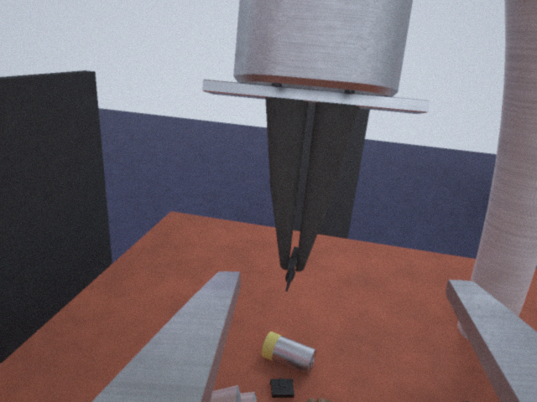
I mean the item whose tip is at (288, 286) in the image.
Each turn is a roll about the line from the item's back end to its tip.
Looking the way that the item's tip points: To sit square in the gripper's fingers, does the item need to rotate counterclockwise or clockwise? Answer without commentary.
Clockwise
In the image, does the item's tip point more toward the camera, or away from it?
Toward
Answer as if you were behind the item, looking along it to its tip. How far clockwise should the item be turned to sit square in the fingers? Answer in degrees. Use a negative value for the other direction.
12
